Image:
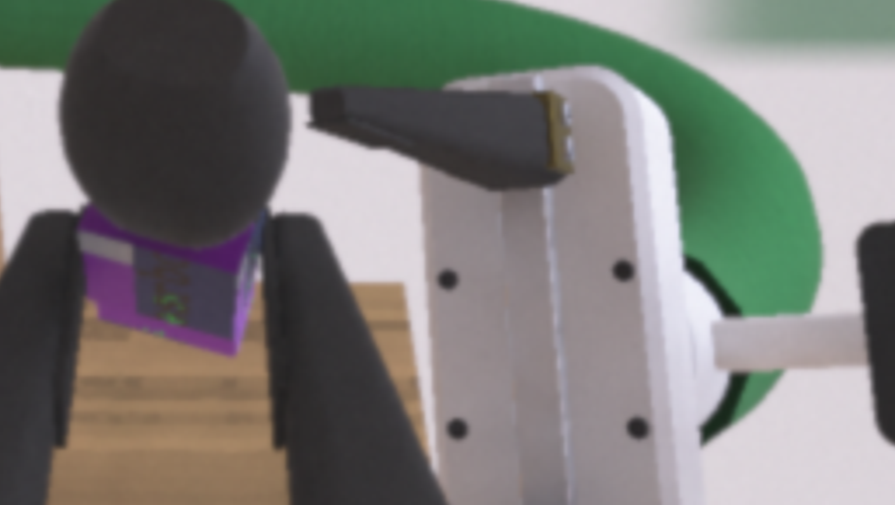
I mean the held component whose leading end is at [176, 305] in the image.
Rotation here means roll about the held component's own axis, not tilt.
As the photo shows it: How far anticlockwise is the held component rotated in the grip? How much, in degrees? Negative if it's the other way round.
-16
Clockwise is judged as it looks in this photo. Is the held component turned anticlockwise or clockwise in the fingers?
clockwise
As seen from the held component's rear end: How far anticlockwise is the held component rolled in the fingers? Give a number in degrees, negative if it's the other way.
-16
